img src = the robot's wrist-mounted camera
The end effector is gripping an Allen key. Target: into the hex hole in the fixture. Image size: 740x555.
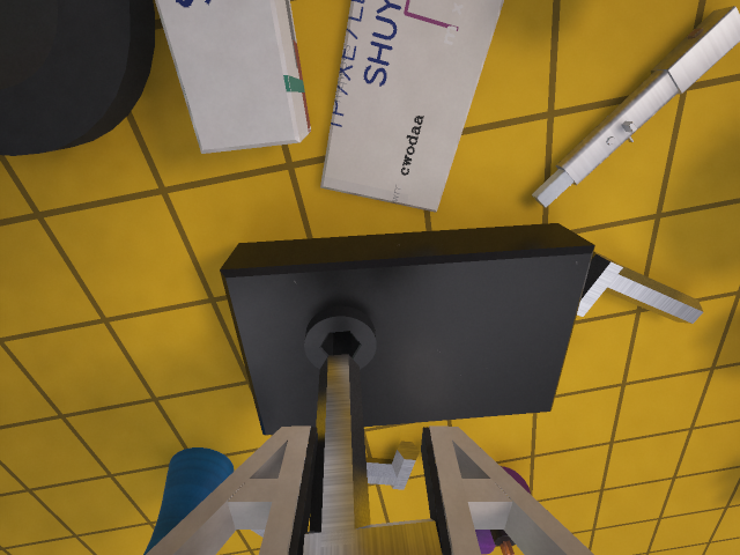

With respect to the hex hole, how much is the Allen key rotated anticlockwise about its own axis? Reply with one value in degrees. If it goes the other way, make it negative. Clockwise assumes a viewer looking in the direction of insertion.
0

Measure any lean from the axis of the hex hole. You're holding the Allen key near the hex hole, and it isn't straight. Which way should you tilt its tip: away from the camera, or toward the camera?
away

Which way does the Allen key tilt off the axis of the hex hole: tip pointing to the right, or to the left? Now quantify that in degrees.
Left, 1°
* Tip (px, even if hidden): (339, 366)
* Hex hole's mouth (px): (340, 346)
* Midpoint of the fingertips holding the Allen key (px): (369, 437)
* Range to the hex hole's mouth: 8.0 cm
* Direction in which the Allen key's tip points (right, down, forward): [-0.08, -0.49, 0.87]
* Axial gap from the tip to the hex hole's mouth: 6 mm
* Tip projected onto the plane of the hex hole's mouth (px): (340, 346)
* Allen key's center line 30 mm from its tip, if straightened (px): (336, 524)
